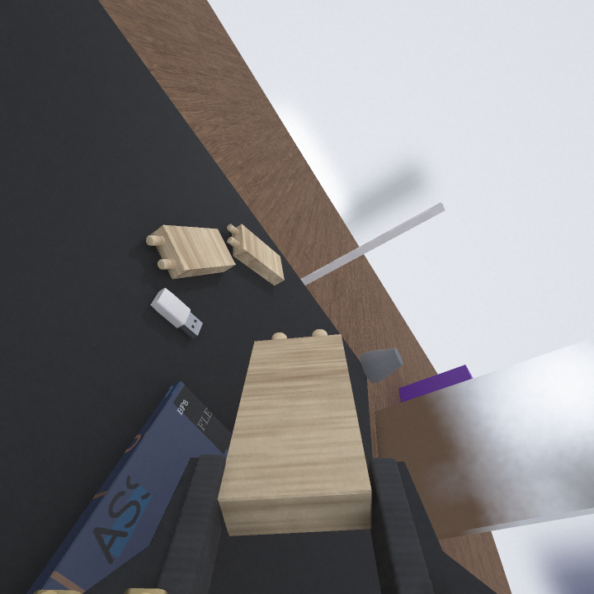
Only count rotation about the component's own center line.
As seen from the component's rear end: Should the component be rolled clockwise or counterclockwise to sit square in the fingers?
clockwise
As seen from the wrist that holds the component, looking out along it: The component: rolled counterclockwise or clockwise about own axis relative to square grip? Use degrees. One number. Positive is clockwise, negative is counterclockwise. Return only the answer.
-6.6
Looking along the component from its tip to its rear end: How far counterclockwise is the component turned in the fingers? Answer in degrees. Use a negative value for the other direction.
-6.6
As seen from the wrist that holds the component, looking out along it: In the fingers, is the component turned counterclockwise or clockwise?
counterclockwise
